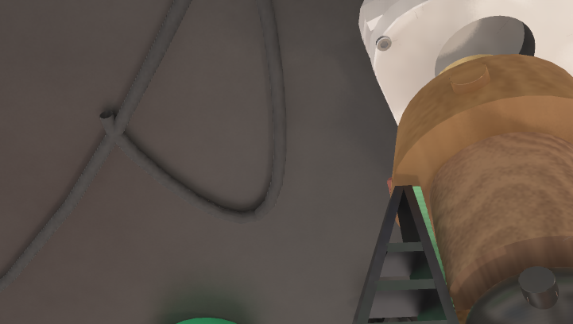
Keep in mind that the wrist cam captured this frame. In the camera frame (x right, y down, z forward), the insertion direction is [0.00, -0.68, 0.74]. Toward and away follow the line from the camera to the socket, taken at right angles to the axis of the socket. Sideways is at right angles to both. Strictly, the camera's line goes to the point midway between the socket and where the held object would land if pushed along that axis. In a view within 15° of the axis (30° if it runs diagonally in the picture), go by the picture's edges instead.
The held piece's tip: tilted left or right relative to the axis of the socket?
Right
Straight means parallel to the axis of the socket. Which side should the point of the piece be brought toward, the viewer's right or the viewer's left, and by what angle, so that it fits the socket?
The viewer's left, 6°
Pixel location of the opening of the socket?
(484, 61)
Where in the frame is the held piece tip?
(474, 93)
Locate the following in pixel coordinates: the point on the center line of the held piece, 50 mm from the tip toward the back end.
(519, 228)
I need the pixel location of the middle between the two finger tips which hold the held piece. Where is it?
(516, 190)
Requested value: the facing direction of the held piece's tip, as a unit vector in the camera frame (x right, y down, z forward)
[0.13, -0.67, 0.73]
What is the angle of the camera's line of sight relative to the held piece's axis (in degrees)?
35 deg
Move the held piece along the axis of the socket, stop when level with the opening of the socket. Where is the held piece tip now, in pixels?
(461, 71)
